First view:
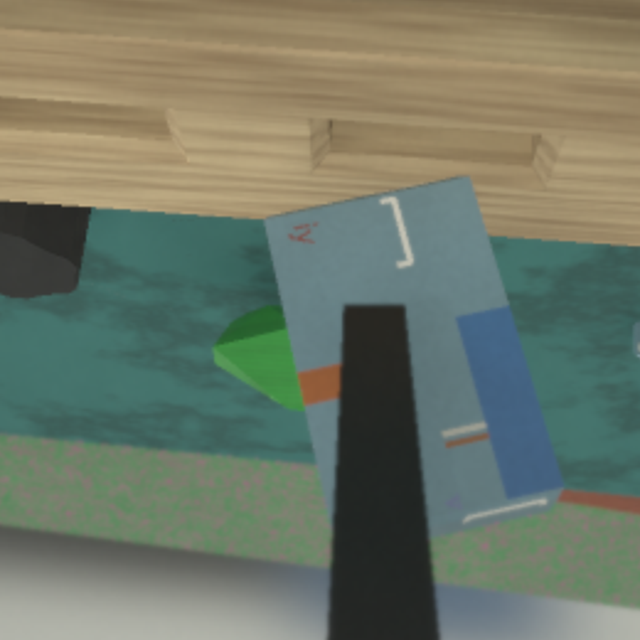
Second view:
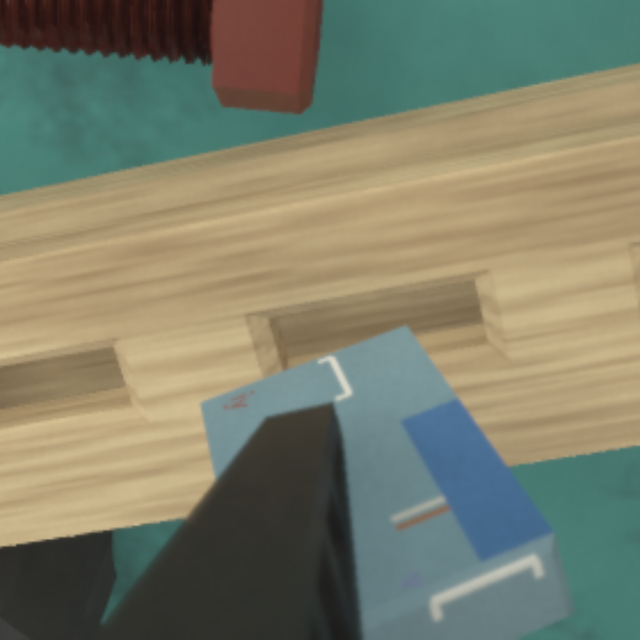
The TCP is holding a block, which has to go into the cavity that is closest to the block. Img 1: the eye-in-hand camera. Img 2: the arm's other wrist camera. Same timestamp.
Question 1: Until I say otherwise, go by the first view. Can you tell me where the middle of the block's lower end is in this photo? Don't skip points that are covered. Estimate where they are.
x=366, y=208
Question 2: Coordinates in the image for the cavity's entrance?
x=432, y=155
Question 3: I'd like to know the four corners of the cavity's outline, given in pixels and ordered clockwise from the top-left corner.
x=327, y=129, x=543, y=144, x=531, y=180, x=328, y=166
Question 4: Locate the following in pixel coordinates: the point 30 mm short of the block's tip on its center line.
x=434, y=470
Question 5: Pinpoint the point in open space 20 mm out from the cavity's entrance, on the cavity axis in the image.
x=423, y=324
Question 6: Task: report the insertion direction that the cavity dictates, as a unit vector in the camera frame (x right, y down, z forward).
[0.08, -0.94, 0.35]
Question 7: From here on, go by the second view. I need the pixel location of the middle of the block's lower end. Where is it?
x=312, y=389
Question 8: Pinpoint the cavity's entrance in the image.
x=377, y=340
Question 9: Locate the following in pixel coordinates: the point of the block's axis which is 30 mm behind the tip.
x=397, y=585
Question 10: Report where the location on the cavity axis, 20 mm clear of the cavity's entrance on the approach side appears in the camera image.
x=376, y=459
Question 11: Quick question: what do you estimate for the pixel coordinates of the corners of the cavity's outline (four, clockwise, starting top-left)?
x=265, y=326, x=476, y=288, x=490, y=353, x=283, y=389
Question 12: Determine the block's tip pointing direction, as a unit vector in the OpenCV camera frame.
[-0.22, -0.19, 0.96]
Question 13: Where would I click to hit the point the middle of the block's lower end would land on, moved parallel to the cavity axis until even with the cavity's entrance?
x=316, y=352
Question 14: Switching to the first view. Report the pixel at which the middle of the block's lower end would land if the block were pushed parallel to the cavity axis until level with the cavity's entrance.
x=370, y=152
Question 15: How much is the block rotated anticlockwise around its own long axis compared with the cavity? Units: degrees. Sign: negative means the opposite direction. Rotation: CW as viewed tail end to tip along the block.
2
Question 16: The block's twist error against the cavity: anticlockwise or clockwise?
The twist error is anticlockwise.
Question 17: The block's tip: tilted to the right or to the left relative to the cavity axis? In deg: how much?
Left, 17°
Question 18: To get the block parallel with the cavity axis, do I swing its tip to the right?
Yes
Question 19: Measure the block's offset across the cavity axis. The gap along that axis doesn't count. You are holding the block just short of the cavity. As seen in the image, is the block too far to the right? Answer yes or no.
No
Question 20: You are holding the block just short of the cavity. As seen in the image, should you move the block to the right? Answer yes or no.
Yes
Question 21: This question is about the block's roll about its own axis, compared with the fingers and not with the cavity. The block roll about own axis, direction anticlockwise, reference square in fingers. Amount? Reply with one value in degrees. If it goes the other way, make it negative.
2
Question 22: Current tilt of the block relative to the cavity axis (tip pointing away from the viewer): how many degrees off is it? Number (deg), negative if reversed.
2
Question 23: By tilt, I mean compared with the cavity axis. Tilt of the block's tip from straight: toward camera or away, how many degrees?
Away, 2°
